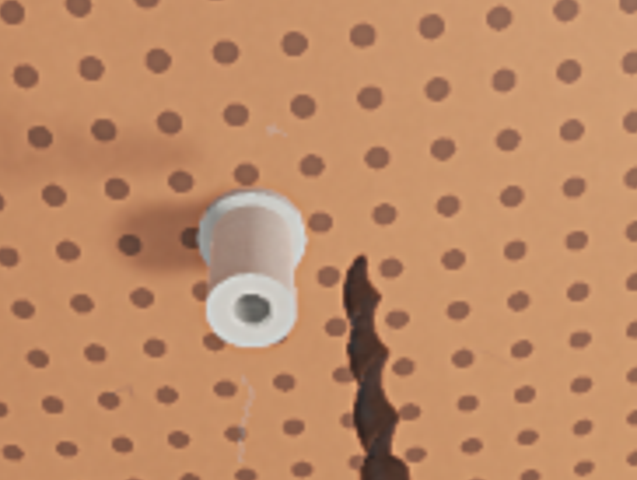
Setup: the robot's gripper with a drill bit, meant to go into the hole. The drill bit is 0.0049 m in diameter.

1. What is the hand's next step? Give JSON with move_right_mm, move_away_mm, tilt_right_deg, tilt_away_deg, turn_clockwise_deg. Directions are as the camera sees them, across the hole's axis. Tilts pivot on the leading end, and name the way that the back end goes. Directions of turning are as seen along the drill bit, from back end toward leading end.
{"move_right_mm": -14.6, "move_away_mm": 14.0, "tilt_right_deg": 1, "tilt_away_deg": 3, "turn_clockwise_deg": 0}
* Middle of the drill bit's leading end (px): (359, 270)
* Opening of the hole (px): (251, 311)
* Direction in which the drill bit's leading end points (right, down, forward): [-0.13, -0.26, 0.96]
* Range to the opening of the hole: 17.2 cm
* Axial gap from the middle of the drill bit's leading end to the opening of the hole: 12.3 mm
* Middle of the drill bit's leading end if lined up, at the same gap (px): (251, 363)
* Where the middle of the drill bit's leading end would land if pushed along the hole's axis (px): (352, 221)
